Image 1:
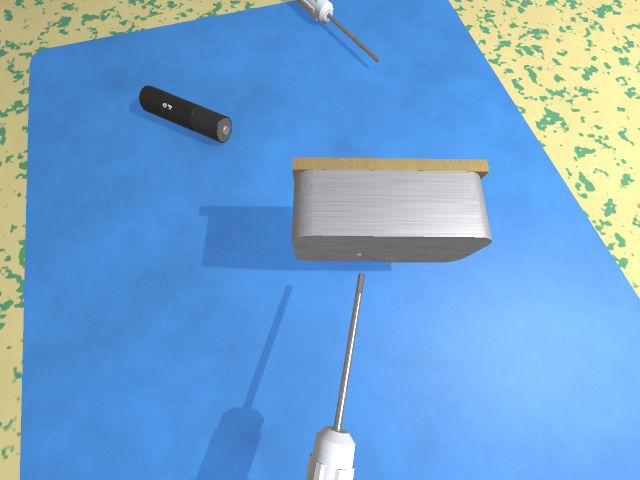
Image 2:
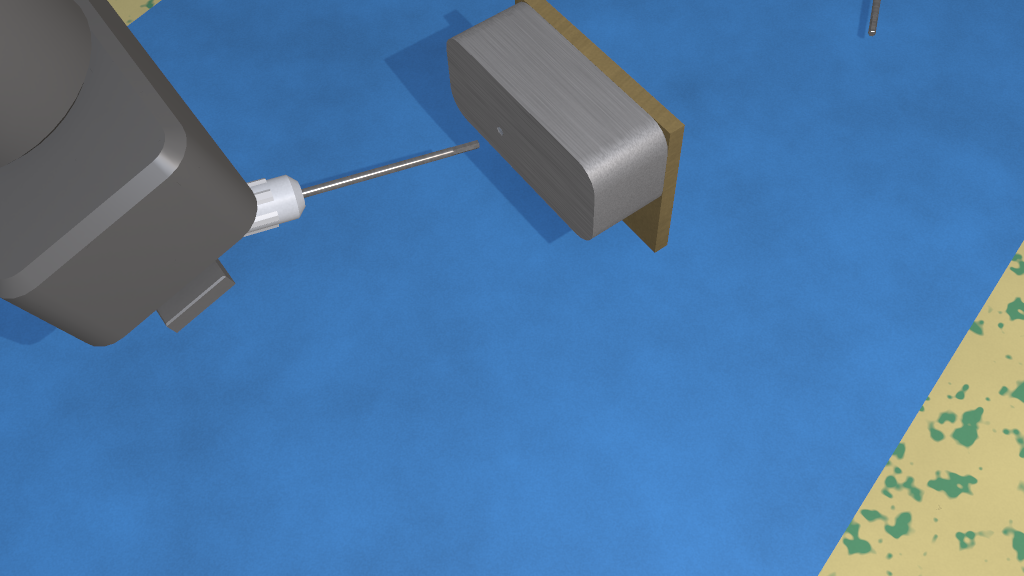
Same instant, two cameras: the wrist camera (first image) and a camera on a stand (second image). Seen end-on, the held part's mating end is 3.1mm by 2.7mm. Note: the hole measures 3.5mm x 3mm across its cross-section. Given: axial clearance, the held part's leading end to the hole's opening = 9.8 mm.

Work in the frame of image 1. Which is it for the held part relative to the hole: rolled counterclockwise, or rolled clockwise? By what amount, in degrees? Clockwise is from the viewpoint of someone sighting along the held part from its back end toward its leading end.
Hard to tell from this view: probably between 13° clockwise and 24° counterclockwise. I'd look again from closer, or from another side.
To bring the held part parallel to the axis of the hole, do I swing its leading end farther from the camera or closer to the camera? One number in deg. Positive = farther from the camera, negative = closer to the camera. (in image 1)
-8
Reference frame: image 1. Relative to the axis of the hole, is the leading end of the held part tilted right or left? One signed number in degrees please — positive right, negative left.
+11
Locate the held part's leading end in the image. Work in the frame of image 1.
(361, 273)
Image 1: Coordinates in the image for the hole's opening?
(360, 254)
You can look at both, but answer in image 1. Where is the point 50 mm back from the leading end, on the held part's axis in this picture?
(343, 387)
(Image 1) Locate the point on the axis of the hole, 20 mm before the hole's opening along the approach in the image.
(361, 295)
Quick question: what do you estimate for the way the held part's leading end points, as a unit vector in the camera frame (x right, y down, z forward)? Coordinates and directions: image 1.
[0.21, -0.90, 0.38]
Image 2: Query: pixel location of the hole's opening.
(500, 130)
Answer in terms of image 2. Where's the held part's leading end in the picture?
(478, 144)
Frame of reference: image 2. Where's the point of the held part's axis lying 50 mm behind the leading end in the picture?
(342, 182)
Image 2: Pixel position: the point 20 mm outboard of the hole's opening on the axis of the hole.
(453, 157)
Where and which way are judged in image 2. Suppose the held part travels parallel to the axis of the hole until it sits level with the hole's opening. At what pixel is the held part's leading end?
(500, 131)
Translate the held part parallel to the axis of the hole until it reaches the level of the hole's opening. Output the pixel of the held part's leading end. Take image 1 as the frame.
(361, 254)
